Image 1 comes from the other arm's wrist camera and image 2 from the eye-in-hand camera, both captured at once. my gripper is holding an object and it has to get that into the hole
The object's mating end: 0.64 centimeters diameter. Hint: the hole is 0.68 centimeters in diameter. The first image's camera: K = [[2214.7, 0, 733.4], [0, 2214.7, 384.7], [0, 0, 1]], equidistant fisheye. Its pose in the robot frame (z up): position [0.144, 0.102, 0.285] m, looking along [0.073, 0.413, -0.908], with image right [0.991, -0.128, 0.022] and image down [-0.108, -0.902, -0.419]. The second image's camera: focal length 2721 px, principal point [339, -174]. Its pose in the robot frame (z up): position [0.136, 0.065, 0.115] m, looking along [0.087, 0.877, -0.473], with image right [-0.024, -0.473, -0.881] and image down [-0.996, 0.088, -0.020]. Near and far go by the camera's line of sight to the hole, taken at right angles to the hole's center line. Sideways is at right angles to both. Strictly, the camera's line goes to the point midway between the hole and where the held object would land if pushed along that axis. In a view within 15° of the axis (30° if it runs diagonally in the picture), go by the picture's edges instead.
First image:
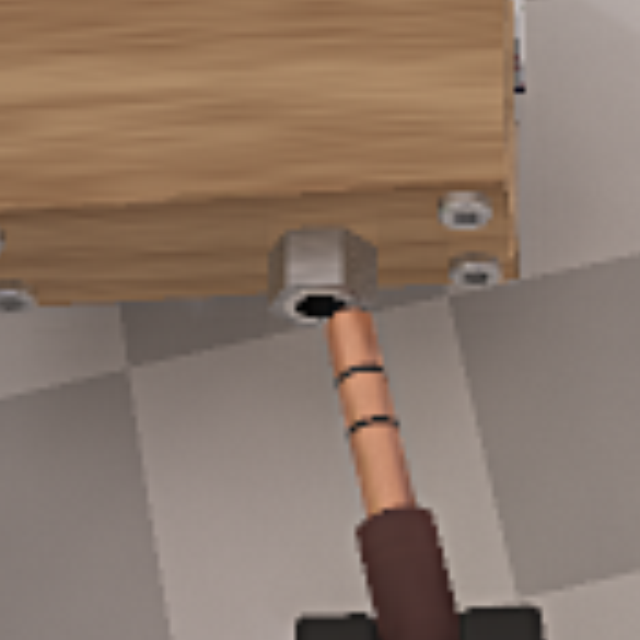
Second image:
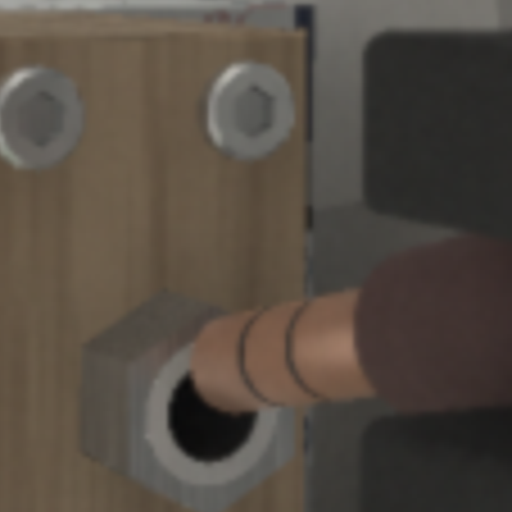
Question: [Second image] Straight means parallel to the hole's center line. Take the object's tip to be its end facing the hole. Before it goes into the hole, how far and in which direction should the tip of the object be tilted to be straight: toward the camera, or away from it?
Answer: 7.3° toward the camera

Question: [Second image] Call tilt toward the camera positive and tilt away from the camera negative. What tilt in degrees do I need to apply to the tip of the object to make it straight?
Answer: +7.3°

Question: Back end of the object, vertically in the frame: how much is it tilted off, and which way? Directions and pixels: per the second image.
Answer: 10.0°, up

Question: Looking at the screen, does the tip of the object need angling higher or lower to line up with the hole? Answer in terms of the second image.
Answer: Higher
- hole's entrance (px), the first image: [321, 306]
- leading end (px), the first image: [347, 317]
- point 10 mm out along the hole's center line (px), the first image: [320, 377]
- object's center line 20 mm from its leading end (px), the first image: [378, 453]
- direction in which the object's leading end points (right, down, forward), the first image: [-0.27, -0.85, 0.45]
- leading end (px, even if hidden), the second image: [229, 364]
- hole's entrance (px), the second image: [212, 411]
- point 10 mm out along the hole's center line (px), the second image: [280, 436]
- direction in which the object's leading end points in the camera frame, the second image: [-0.42, 0.23, 0.88]
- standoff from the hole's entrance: 1 mm
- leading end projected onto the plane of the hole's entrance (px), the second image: [220, 361]
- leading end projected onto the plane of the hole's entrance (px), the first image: [347, 307]

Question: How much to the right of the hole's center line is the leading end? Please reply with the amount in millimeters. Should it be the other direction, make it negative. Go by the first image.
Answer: +3

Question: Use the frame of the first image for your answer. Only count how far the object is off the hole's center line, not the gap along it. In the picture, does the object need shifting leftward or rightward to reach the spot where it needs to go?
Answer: It needs shifting leftward.
